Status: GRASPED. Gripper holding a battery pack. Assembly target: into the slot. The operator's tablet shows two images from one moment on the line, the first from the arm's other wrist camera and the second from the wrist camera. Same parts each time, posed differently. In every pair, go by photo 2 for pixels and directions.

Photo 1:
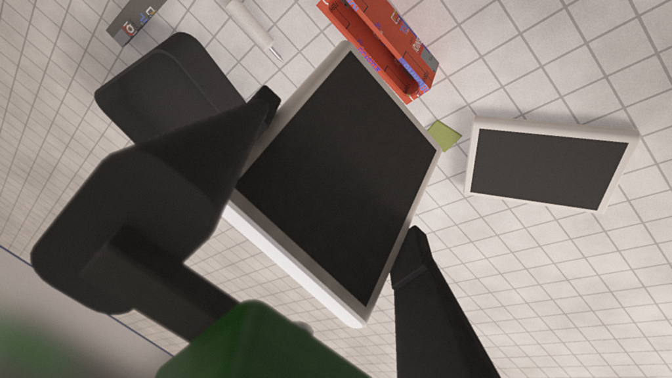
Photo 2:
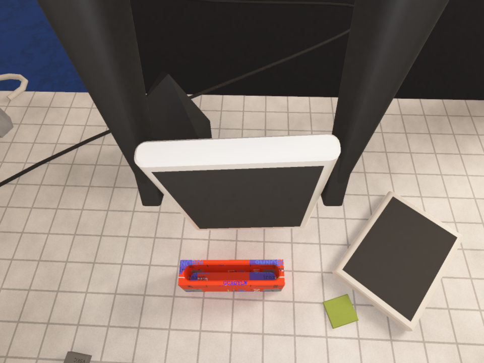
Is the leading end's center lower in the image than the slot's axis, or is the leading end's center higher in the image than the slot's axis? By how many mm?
19.1 mm higher
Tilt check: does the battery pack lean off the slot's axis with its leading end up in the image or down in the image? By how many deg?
5° up
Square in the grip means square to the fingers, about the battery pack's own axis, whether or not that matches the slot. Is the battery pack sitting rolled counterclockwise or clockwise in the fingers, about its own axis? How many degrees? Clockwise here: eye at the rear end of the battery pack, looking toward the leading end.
0°
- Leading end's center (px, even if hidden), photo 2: [249, 221]
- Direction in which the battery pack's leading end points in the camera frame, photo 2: [0.08, 0.38, 0.92]

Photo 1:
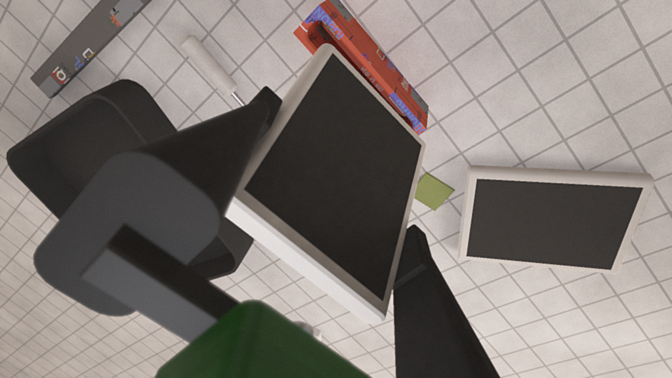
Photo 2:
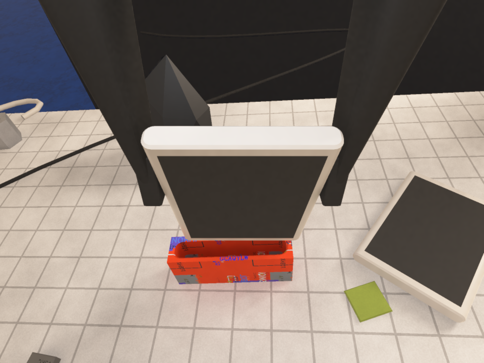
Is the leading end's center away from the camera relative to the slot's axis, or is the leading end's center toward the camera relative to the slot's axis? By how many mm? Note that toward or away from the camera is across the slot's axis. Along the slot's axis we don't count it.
0.9 mm away
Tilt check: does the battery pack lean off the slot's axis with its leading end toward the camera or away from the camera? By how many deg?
13° away
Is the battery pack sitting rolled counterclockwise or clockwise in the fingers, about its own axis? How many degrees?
0°
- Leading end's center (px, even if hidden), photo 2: [242, 232]
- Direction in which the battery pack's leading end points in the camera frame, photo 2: [0.00, 0.50, 0.87]
